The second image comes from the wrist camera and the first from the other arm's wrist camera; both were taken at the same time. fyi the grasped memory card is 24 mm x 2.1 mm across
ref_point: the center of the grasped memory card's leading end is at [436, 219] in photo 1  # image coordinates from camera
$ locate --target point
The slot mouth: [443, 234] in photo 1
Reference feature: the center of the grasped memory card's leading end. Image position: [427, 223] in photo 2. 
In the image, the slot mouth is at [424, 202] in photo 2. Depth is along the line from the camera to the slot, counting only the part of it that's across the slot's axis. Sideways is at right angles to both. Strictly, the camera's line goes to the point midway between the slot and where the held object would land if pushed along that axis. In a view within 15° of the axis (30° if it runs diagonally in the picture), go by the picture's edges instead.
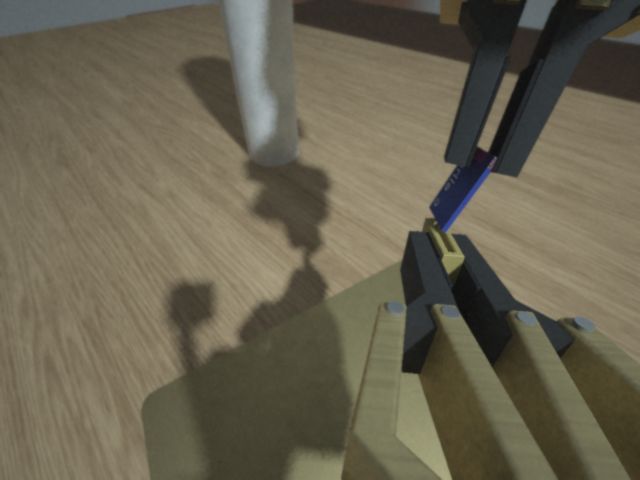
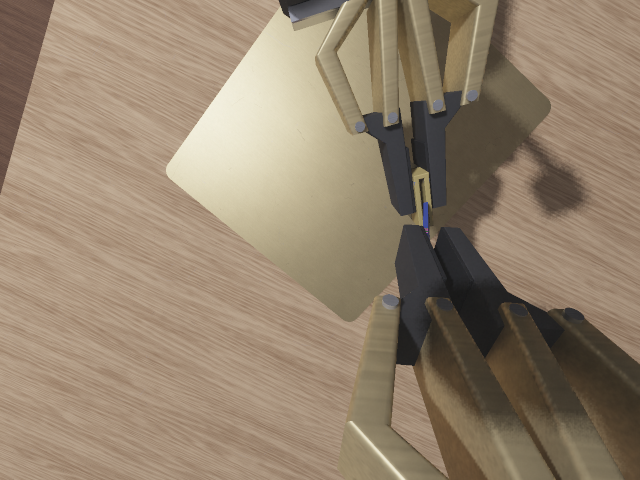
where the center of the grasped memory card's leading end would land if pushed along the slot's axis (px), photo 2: [426, 222]
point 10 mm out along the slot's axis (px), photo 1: [449, 212]
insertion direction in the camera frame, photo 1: [-0.03, 0.84, 0.53]
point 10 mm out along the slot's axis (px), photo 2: [431, 208]
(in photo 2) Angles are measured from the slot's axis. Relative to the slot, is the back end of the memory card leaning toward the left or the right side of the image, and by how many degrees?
Toward the left side, 19 degrees
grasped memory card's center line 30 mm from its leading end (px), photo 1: [481, 155]
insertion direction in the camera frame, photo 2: [-0.01, -0.43, 0.90]
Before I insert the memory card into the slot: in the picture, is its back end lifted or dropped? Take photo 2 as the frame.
Dropped
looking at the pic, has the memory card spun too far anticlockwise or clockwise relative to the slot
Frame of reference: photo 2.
clockwise
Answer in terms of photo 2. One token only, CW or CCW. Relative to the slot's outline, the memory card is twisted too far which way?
CW
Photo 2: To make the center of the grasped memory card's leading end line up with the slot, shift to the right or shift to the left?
left
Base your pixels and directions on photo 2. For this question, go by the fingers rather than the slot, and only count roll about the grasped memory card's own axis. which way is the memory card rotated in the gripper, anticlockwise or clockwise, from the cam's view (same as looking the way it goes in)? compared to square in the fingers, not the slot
anticlockwise
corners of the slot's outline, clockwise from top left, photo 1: [432, 220], [438, 220], [455, 251], [448, 251]
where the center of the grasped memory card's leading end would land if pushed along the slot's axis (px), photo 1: [435, 221]
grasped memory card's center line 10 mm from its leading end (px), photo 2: [426, 232]
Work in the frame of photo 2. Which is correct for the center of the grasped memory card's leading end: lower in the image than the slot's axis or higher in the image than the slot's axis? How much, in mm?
lower, 11.2 mm
